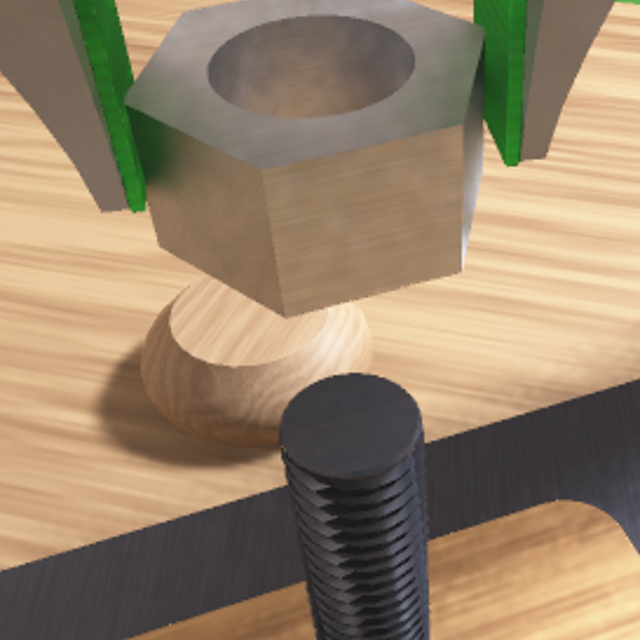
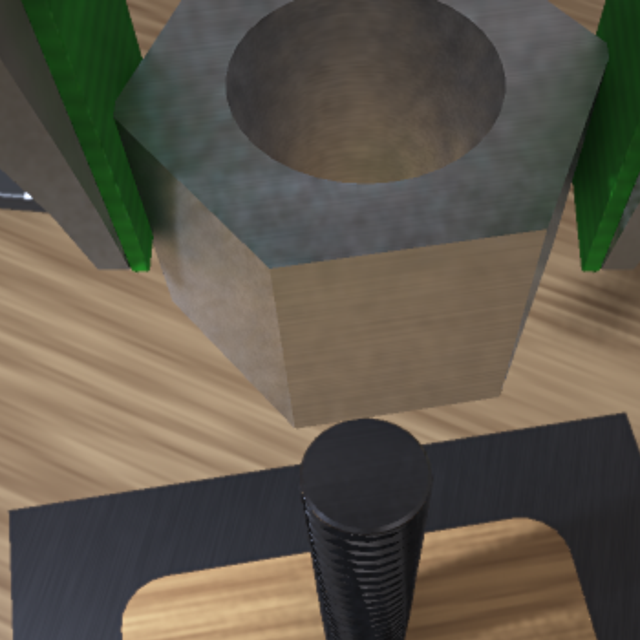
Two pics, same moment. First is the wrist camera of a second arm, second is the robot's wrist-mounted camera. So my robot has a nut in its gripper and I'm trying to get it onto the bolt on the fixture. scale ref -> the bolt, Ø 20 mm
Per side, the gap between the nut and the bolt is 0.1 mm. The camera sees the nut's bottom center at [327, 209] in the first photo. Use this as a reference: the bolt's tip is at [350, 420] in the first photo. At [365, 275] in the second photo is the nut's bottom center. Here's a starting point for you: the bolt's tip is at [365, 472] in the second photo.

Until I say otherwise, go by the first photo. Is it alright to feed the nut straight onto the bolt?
Yes. It's lined up and straight, so guide it straight on.
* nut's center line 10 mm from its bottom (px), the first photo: [318, 127]
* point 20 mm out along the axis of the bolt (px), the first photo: [338, 306]
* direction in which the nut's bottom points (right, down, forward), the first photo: [0.02, 0.68, 0.74]
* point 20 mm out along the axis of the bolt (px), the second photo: [365, 375]
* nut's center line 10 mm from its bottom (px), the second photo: [365, 174]
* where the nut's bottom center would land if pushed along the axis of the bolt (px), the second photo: [365, 472]
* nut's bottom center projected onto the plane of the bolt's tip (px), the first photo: [350, 420]

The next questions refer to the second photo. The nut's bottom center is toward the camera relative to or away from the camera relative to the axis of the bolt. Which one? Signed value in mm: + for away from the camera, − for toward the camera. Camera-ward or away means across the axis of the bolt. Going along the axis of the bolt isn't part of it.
-0.1
